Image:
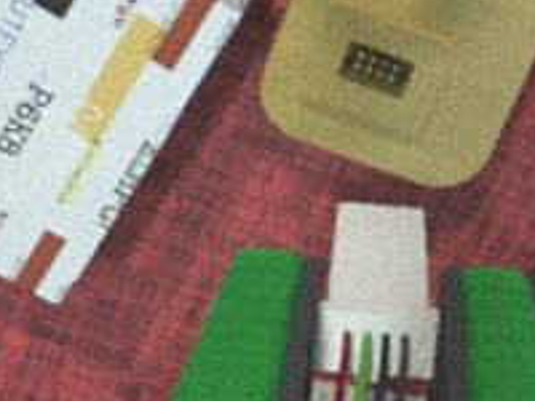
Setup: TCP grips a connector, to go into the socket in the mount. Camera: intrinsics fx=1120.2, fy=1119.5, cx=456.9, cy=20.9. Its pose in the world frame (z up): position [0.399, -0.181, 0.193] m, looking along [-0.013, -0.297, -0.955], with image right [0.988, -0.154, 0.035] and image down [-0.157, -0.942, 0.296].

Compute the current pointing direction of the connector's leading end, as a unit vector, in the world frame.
[-0.03, -0.05, -1.00]
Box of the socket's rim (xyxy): [336, 39, 416, 100]

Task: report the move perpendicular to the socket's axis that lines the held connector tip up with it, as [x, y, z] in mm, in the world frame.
[-0.6, 7.1, 0.0]
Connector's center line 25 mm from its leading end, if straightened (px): x=371, y=337

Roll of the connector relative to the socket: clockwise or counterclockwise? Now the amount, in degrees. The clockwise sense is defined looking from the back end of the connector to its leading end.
Counterclockwise, 16°

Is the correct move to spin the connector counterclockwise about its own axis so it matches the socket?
No
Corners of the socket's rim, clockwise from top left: x=351, y=39, x=416, y=64, x=400, y=100, x=336, y=76
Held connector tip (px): x=379, y=228
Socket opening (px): x=376, y=70
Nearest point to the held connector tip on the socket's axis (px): x=365, y=179

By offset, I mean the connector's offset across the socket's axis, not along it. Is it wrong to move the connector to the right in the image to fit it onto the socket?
Yes

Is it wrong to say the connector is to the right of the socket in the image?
No
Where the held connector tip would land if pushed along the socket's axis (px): x=387, y=109
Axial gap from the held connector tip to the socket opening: 41 mm

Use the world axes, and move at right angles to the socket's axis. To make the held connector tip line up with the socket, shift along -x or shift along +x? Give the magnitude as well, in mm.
-x, 1 mm

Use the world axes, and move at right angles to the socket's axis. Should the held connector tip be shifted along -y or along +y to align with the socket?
+y

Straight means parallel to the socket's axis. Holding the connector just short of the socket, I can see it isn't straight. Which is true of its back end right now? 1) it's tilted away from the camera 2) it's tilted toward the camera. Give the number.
2

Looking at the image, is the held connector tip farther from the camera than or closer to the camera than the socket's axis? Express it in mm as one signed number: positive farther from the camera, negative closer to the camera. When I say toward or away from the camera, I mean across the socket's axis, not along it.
7

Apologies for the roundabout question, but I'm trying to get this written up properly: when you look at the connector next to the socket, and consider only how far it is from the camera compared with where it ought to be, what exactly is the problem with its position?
It's too far from the camera
